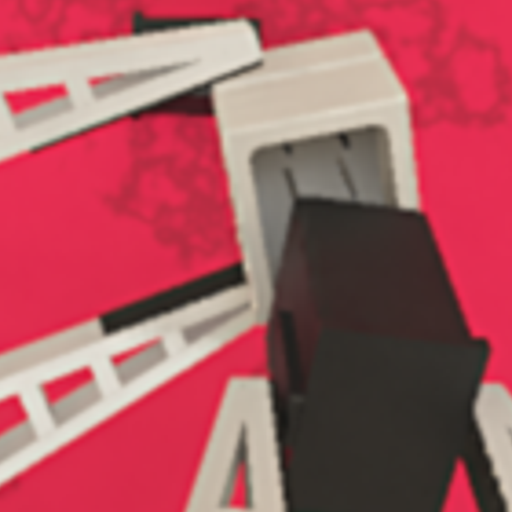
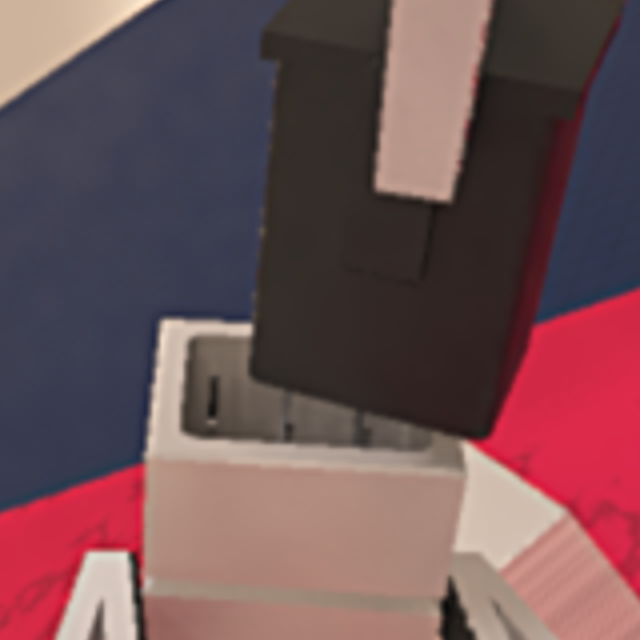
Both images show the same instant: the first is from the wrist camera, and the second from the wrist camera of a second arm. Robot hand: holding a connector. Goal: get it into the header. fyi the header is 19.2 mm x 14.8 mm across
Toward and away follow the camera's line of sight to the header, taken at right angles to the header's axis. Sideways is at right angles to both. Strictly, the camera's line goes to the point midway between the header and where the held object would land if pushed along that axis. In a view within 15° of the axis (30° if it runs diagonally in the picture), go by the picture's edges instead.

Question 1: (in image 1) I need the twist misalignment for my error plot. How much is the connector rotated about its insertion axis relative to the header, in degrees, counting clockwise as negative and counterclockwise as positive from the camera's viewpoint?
-19°
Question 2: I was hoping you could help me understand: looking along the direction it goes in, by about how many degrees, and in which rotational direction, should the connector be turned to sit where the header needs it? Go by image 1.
19° counterclockwise
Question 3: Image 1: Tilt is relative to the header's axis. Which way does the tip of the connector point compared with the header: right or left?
Right
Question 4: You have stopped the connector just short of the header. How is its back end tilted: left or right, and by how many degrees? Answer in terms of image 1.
Left, 3°
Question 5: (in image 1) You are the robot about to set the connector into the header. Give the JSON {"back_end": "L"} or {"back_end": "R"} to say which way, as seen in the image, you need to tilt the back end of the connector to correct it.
{"back_end": "R"}
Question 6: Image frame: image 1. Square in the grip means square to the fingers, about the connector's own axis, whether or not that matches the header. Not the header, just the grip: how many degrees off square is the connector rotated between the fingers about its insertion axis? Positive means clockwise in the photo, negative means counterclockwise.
7°
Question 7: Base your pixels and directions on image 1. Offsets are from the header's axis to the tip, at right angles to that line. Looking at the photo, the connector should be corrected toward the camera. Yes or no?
Yes
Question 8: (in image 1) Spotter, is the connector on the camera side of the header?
No
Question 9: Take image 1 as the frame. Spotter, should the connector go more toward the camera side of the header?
Yes
